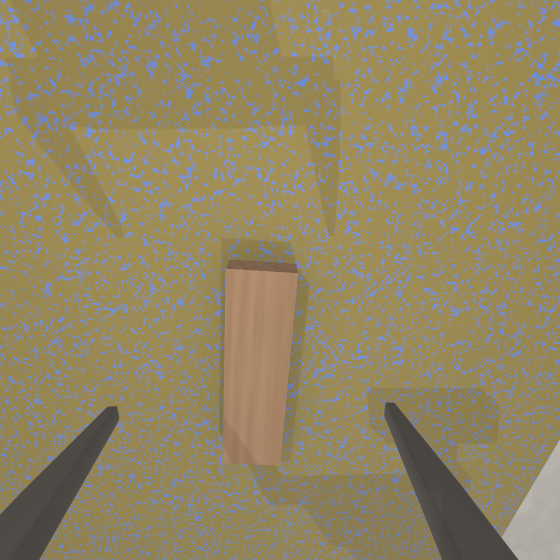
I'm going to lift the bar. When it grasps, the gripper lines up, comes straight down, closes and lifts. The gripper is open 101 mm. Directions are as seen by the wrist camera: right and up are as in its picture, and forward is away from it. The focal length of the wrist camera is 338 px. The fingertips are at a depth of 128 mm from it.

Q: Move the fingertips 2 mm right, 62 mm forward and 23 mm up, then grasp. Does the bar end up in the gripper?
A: Yes

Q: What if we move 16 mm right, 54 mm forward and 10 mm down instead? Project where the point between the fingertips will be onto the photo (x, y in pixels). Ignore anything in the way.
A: (289, 389)

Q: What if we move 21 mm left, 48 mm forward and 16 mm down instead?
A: (219, 405)

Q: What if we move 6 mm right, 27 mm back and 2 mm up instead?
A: (266, 437)

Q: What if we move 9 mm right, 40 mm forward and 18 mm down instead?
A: (276, 415)

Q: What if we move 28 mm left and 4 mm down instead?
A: (177, 421)

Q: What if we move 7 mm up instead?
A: (251, 393)

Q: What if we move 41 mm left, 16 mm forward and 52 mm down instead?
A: (158, 518)
